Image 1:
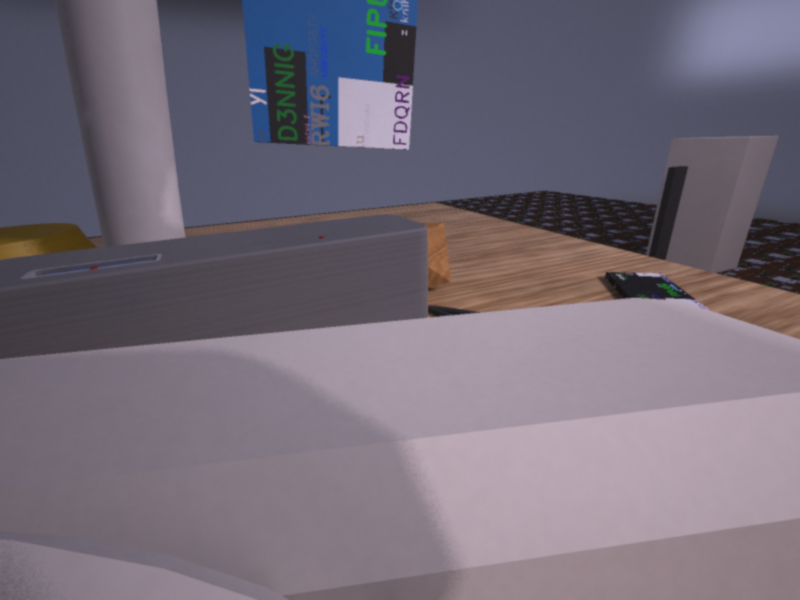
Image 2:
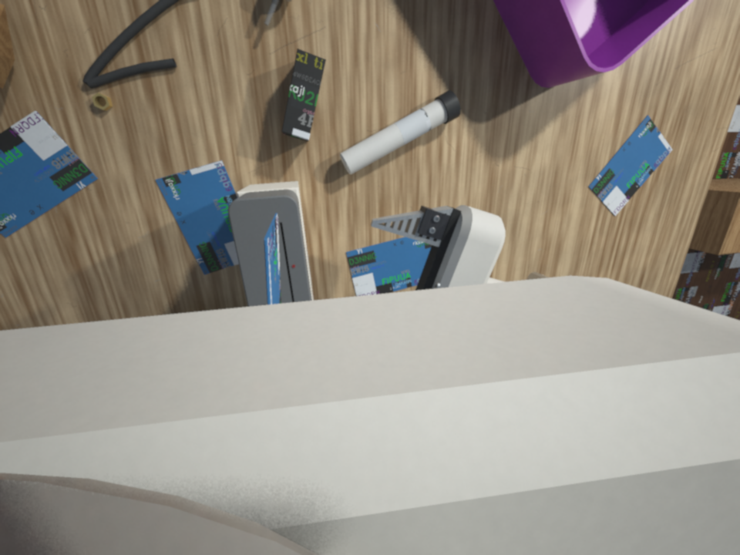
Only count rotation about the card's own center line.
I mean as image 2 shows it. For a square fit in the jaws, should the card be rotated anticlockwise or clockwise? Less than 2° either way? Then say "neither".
Anticlockwise
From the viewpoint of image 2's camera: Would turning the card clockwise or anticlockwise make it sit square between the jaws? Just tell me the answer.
Anticlockwise
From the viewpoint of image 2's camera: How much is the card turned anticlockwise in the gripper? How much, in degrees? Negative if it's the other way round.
-6
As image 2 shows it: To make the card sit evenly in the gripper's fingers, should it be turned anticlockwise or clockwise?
Anticlockwise
